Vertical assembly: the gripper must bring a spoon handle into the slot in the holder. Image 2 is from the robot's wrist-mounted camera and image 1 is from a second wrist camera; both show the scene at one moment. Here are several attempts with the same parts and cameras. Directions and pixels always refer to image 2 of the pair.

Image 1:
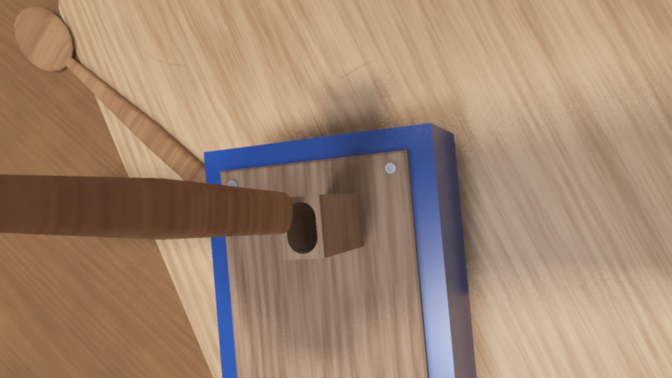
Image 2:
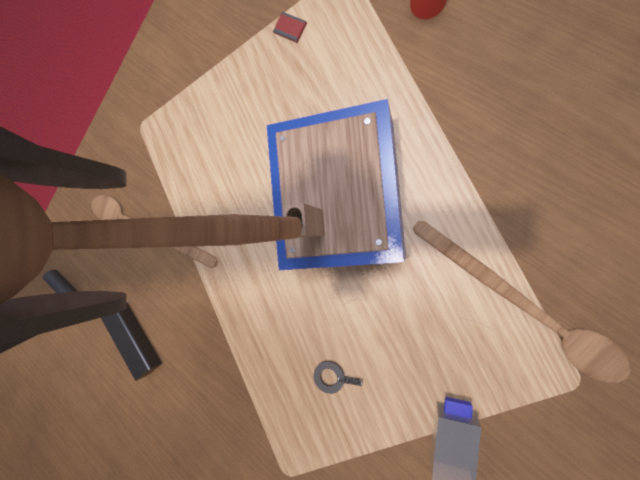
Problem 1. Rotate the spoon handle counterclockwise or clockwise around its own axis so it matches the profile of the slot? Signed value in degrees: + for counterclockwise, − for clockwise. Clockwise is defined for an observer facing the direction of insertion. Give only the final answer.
5

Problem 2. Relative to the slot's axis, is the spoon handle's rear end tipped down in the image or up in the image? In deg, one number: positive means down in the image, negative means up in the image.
3

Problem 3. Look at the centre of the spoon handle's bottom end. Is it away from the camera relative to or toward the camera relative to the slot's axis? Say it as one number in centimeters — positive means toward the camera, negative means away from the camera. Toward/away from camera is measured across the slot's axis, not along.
0.39
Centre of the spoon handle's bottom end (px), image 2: (298, 227)
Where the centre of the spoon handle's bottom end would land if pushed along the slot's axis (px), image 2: (300, 227)
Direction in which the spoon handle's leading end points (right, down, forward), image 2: [0.32, -0.05, 0.95]
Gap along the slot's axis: 0.28 cm

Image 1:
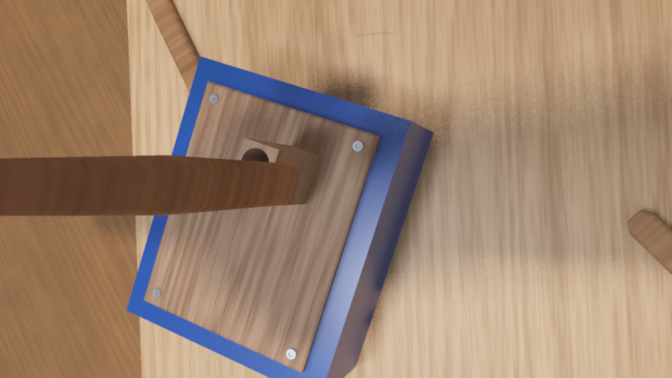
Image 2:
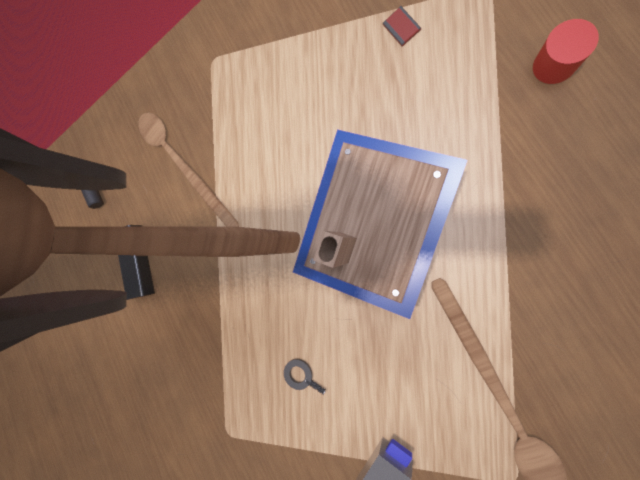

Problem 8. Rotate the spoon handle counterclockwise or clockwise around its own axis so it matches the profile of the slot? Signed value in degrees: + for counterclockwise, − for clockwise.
-3

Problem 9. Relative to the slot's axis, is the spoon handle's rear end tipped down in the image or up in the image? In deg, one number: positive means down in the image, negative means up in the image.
-1

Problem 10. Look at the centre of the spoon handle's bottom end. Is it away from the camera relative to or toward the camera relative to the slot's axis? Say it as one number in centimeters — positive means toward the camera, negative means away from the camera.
-1.55
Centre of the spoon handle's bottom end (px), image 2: (296, 242)
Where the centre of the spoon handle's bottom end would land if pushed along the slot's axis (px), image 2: (301, 242)
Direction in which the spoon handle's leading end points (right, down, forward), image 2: [0.31, 0.01, 0.95]
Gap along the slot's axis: 0.79 cm

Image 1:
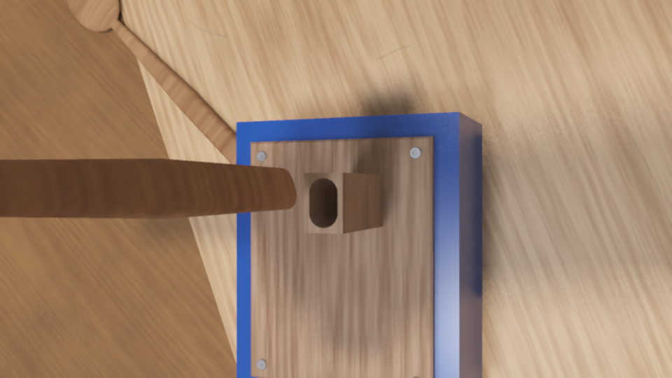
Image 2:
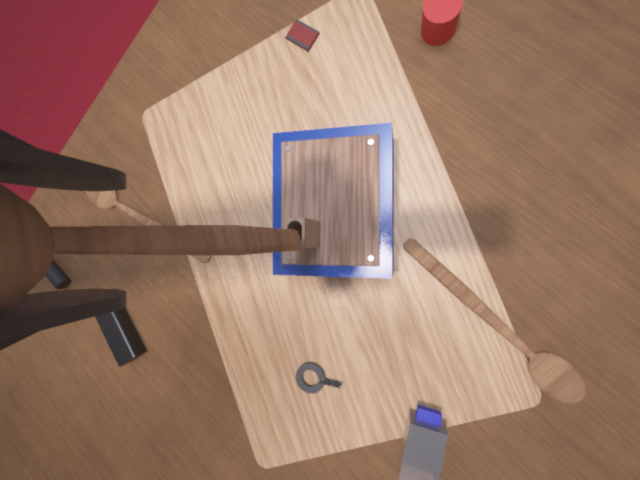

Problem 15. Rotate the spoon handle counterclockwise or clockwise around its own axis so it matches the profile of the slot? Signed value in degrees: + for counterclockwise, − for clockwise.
-16

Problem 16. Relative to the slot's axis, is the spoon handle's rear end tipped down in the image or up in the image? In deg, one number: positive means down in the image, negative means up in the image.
0

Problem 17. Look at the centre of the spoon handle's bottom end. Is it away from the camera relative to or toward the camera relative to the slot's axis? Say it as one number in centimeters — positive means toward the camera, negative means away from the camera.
0.56
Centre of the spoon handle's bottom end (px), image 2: (297, 240)
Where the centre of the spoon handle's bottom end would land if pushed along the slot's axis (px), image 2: (303, 240)
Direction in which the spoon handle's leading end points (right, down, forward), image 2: [0.31, 0.00, 0.95]
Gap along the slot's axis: 1.15 cm

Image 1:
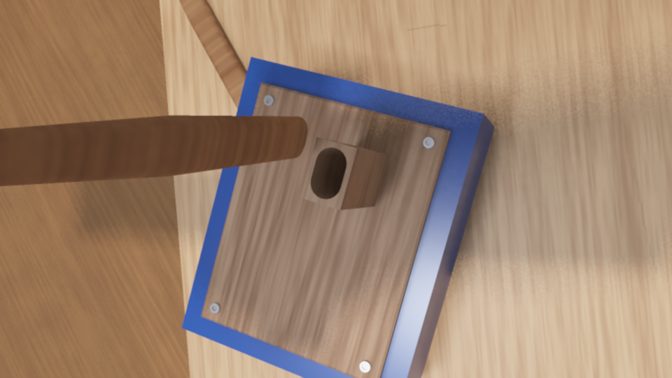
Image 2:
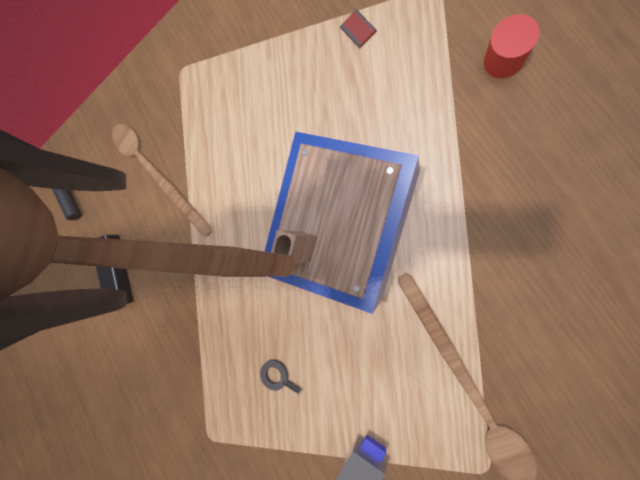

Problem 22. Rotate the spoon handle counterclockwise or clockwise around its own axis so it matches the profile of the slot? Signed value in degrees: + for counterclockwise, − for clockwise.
0

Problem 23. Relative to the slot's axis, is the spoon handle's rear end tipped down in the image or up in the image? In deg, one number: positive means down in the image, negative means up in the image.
-6

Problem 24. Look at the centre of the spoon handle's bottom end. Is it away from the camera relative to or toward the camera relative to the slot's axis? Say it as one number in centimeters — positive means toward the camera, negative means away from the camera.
0.55
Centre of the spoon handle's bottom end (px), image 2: (290, 266)
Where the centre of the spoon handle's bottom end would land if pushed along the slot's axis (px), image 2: (293, 265)
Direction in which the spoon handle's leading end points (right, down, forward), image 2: [0.28, 0.10, 0.95]
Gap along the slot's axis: 0.40 cm
